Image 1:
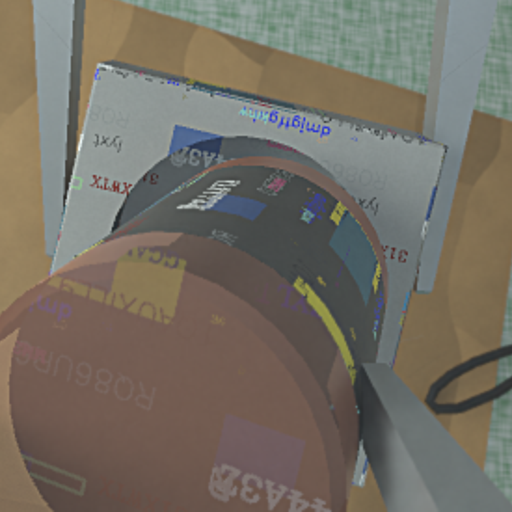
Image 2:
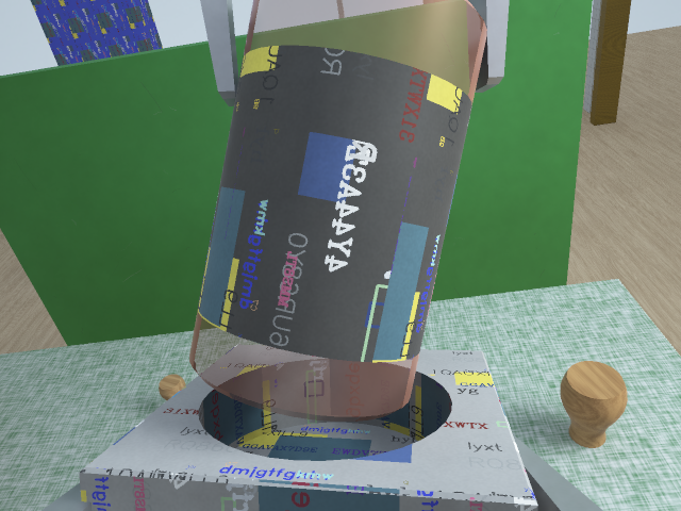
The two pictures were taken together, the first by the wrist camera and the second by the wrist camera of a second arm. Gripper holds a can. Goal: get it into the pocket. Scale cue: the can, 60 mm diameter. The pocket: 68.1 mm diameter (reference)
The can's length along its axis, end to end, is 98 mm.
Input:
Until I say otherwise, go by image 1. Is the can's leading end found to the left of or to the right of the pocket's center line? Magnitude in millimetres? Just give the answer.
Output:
6.8 mm right
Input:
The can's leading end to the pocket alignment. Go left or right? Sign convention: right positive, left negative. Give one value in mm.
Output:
-6.8
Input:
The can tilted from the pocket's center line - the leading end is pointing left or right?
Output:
Right
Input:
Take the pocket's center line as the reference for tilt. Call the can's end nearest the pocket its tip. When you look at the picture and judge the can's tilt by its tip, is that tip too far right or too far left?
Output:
The tip is too far right.
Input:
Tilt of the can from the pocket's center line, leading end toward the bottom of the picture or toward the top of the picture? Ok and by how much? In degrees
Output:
2° up
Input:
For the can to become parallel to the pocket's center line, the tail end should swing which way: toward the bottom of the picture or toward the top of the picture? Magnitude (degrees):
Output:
2° up
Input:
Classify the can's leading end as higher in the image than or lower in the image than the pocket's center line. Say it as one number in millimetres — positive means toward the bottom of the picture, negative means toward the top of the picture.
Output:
-0.2
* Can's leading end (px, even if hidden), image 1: (265, 274)
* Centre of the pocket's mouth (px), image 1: (238, 268)
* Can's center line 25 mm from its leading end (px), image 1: (244, 307)
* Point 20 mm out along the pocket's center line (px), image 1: (238, 291)
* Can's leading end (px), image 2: (300, 376)
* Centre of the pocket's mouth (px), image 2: (326, 397)
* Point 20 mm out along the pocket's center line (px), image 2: (324, 326)
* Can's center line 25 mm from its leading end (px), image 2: (318, 287)
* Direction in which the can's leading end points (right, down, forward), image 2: [-0.19, 0.98, 0.07]
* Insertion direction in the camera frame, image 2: [0.02, 0.99, 0.11]
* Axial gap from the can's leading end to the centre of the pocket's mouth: 6.3 mm
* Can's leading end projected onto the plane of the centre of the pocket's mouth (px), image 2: (301, 399)
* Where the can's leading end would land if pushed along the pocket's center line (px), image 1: (264, 268)
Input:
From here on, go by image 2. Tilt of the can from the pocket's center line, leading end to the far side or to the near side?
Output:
Near side
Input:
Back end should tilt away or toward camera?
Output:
toward
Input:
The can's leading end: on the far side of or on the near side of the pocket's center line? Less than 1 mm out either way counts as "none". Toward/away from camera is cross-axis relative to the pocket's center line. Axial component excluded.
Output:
none
